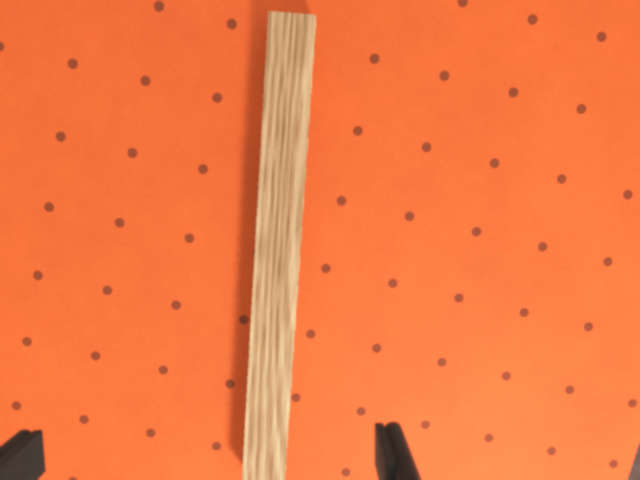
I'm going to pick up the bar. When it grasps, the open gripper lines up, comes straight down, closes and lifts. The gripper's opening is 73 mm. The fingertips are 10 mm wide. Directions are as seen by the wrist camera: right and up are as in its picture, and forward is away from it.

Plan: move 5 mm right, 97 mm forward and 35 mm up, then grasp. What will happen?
The fingers miss it, and close on air.
